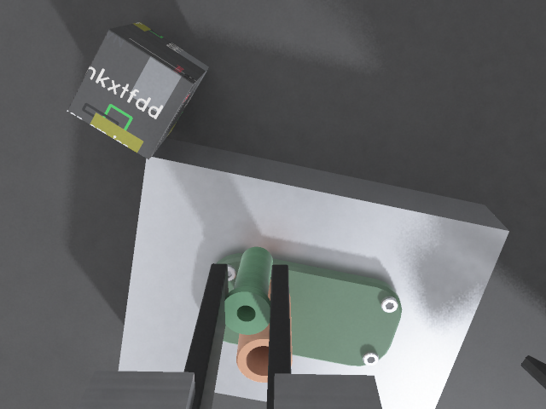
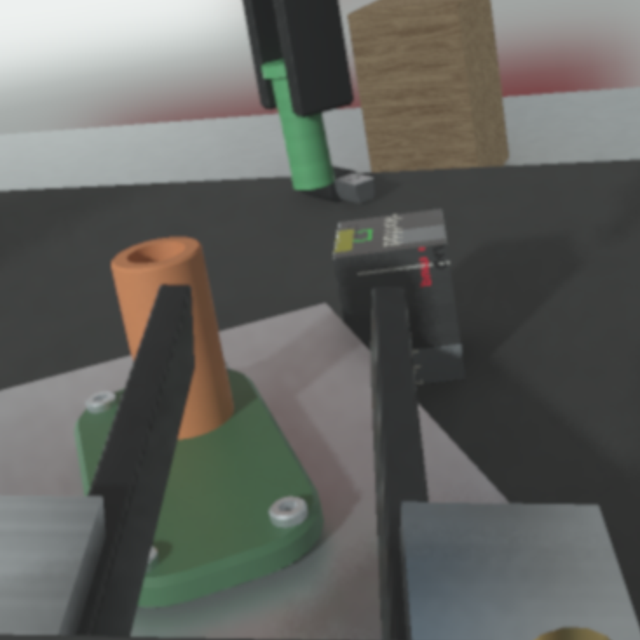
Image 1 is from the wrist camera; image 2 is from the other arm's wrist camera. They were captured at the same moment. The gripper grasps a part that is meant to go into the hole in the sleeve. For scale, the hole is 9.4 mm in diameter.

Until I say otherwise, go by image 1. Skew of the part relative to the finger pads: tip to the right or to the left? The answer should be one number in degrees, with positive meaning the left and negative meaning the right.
-3
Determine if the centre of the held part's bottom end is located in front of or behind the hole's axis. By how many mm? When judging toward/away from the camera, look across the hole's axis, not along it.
30 mm in front
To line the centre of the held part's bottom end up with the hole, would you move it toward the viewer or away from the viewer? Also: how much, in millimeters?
30 mm away
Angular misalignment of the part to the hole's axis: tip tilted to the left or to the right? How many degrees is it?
3° right
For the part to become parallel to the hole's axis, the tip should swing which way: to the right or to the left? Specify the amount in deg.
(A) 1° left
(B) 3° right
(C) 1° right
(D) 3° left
D
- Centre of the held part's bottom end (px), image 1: (257, 260)
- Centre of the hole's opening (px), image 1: (264, 361)
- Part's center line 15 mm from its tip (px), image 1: (250, 295)
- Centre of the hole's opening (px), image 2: (156, 252)
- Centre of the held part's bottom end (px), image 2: (314, 183)
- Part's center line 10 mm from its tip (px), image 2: (303, 127)
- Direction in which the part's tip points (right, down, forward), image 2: [0.19, 0.96, 0.21]
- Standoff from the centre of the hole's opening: 3 mm
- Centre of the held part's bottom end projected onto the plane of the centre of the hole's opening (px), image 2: (317, 198)
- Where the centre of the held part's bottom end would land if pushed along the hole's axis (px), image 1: (257, 255)
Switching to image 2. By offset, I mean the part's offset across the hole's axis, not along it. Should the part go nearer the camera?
Yes
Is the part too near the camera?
No
